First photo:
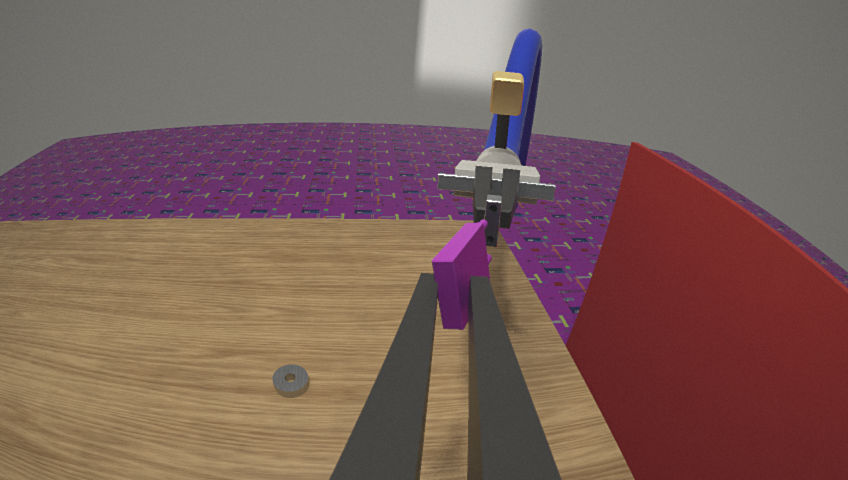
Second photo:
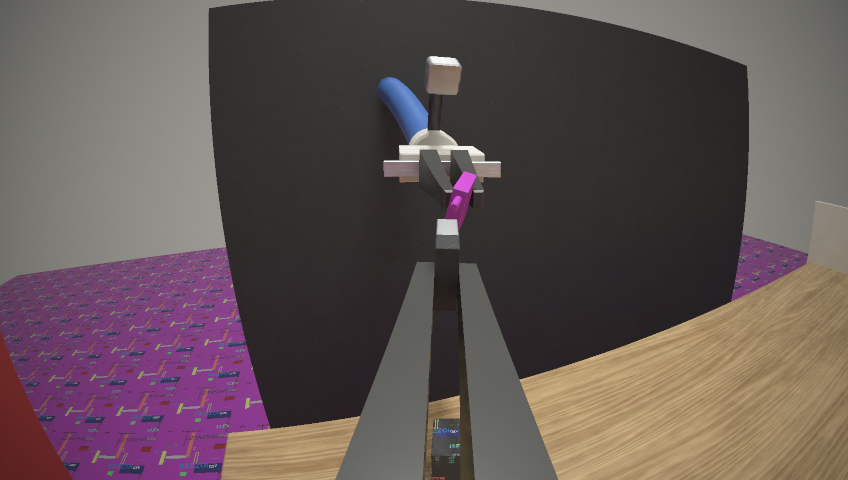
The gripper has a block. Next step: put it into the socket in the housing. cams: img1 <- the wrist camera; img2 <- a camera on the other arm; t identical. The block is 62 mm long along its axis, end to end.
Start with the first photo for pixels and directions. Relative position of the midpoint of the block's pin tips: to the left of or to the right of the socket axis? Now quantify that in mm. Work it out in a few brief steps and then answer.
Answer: Tip at [486, 240], socket at [491, 224]
Gap along the axis ≈ 29.4 mm
Pushed straight in, it lands at [488, 225]
Its miss has a component of 3.0 px to the left
Scale that way ≈ 1.71 px/mm
Offset = 3.0 / 1.71 = 1.8 mm
So: 1.8 mm left
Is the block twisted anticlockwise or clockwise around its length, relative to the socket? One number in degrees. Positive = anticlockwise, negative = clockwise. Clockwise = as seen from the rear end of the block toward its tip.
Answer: 12
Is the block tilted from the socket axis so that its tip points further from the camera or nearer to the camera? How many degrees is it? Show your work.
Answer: Tip at [486, 240]
50 mm back along its center line: [457, 282]
If it were straight, that would be at [479, 279]
The difference has a component of 7.5 px further from the camera
At about 2.28 px/mm, that's 7.5 / 2.28 = 3.3 mm
Its rear end leans asin(3.3 / 50) = 4° that way, so its tip points nearer to the camera
So: 4° nearer
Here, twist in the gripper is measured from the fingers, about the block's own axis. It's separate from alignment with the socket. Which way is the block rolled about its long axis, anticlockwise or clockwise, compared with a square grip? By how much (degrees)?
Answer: 12° anticlockwise
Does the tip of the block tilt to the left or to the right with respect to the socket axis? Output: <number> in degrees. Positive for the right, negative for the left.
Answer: 10
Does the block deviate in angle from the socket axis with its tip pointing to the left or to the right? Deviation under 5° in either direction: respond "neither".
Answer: right
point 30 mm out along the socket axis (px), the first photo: [489, 240]
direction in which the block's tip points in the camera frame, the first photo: [0.37, -0.34, 0.87]
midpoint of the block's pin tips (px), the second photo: [449, 224]
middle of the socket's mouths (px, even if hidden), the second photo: [446, 247]
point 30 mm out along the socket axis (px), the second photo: [445, 222]
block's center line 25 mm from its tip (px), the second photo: [456, 210]
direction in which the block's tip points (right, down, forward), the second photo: [-0.22, 0.35, -0.91]
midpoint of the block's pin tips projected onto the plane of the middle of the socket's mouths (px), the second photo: [450, 249]
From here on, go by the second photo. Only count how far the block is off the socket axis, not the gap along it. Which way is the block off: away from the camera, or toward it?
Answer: away
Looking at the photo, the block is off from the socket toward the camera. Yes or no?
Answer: No
